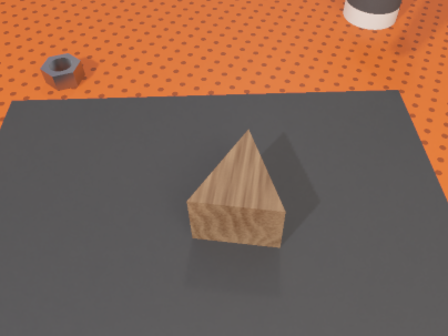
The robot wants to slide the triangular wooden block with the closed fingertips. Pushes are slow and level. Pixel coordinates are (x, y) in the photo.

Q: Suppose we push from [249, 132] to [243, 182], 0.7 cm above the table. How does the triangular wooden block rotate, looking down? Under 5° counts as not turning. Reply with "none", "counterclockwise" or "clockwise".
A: none
